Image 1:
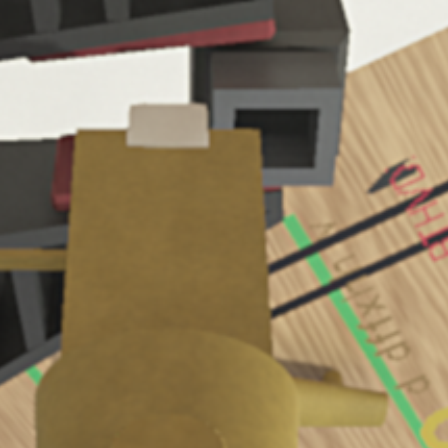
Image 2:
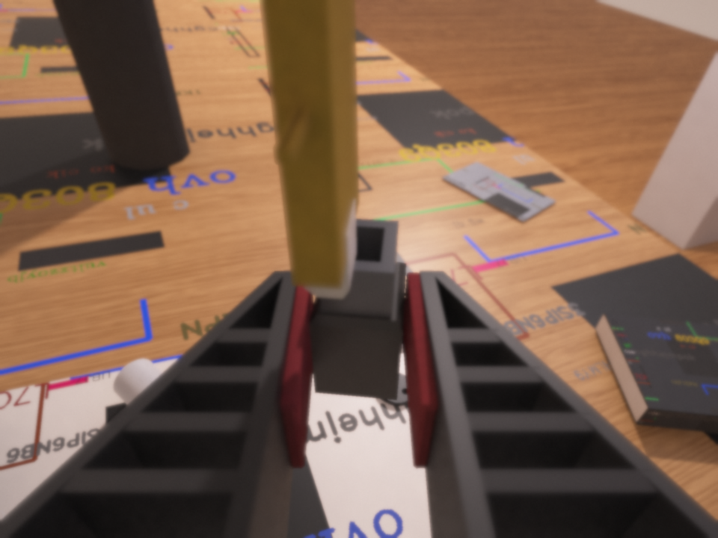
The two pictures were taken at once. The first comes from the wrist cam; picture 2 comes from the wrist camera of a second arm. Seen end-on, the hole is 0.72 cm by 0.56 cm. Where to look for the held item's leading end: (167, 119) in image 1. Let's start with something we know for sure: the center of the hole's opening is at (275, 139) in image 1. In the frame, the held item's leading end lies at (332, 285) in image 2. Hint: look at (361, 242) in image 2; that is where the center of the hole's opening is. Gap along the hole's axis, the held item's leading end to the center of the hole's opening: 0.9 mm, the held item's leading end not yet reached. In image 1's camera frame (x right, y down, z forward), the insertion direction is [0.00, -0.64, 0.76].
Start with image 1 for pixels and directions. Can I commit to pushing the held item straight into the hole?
Not yet. Move the held item 9 mm to the right and 3 mm further from the camera. Then guide it straight in.
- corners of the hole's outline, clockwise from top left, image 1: (234, 108), (320, 108), (315, 168), (231, 168)
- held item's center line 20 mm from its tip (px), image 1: (167, 240)
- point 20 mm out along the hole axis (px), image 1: (293, 263)
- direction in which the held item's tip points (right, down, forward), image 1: [0.01, -0.64, 0.77]
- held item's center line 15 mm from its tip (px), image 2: (324, 165)
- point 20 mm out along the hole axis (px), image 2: (361, 84)
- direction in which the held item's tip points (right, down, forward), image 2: [0.01, 0.76, 0.65]
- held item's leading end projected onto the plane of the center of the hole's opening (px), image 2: (332, 291)
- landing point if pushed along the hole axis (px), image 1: (167, 114)
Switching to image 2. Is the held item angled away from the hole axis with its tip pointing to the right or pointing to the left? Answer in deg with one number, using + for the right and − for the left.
0.5
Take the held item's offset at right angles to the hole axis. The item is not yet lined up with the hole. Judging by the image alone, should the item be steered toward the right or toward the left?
Toward the right
